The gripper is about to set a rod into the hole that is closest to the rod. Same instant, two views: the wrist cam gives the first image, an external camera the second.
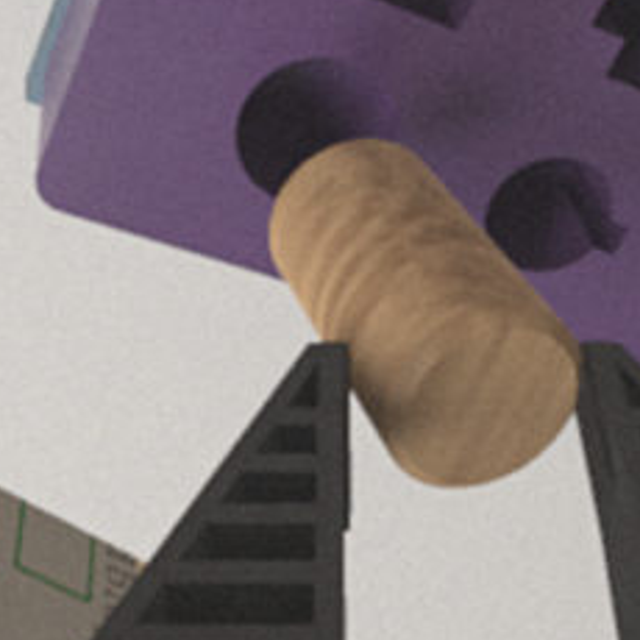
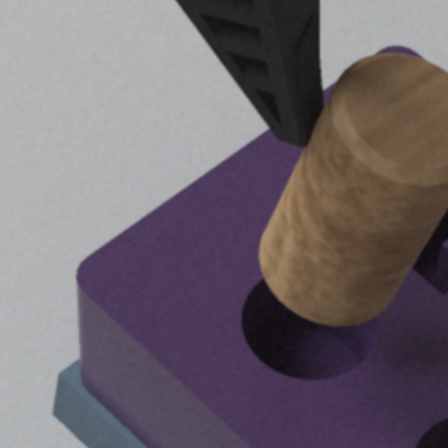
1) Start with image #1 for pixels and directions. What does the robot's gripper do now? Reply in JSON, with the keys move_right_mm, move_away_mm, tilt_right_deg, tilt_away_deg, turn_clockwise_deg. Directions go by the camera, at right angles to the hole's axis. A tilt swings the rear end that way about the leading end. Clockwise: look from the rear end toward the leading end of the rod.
{"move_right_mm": -1.9, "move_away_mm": -2.6, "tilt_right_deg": -11, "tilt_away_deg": 0, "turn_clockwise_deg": 0}
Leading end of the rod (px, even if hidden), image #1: (351, 216)
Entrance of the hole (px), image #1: (317, 134)
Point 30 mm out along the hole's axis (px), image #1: (341, 225)
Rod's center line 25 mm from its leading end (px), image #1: (408, 295)
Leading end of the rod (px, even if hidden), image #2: (326, 268)
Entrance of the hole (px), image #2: (310, 321)
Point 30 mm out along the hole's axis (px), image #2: (321, 239)
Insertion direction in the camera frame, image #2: [-0.17, 0.53, 0.83]
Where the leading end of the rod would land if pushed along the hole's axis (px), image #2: (317, 333)
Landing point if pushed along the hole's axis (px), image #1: (331, 144)
